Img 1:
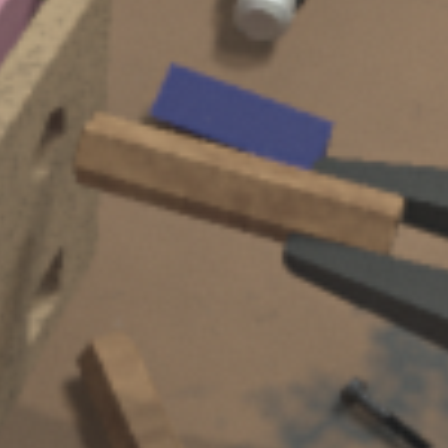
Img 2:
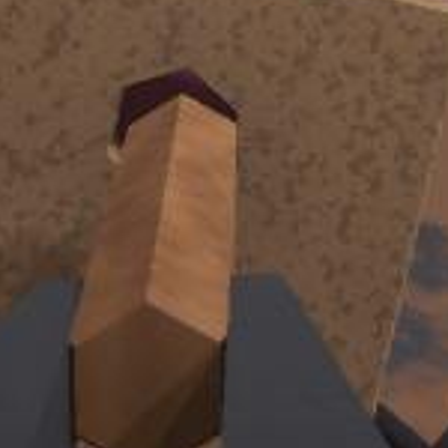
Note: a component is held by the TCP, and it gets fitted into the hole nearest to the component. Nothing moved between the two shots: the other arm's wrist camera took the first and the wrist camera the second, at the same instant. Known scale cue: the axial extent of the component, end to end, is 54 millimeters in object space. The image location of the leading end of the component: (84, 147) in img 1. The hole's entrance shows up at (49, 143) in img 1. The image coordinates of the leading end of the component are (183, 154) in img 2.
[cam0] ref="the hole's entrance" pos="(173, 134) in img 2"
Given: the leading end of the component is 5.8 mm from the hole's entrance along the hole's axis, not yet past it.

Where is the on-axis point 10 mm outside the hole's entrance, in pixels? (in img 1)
(104, 161)
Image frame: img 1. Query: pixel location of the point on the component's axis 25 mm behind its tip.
(226, 187)
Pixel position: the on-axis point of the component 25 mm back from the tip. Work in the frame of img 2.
(170, 240)
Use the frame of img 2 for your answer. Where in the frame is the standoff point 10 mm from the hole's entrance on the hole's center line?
(165, 165)
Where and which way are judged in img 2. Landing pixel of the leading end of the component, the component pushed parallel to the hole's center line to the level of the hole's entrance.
(186, 136)
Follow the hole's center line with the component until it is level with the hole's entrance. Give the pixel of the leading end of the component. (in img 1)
(53, 137)
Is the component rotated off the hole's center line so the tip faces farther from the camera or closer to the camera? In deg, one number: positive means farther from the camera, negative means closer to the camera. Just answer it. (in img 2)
+2
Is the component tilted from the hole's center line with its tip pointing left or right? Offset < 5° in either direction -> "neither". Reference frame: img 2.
neither
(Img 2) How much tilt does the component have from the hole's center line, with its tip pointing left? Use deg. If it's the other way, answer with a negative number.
+1
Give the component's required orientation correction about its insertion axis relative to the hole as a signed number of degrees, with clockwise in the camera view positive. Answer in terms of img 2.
15°
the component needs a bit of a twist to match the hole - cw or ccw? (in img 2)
cw
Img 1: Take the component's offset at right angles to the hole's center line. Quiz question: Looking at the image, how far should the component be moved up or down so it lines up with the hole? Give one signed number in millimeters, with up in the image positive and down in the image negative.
-1.1 mm
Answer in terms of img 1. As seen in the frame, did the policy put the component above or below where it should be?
Above
